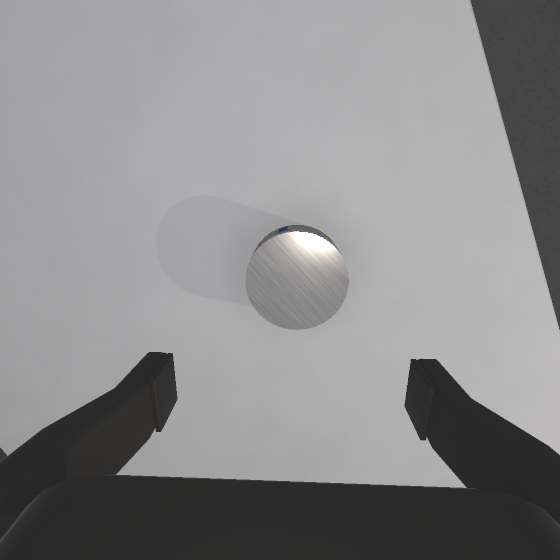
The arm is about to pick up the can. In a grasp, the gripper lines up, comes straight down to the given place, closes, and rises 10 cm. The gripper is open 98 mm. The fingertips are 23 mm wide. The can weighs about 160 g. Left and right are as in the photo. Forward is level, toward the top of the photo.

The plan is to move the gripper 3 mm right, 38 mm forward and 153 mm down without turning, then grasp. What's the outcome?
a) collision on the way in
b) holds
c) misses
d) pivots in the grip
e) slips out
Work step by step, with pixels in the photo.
Open fingertips: (235, 229) and (356, 230)
Their height above the table: 24 mm
Way in: clear.
The fingers overlap it by 11 mm from their tips.
They meet a corner or a slope.
That's too steep for friction to hold.
Answer: e

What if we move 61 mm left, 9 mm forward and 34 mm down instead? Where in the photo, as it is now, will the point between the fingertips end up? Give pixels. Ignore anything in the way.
(172, 324)

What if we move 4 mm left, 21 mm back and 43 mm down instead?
(282, 366)
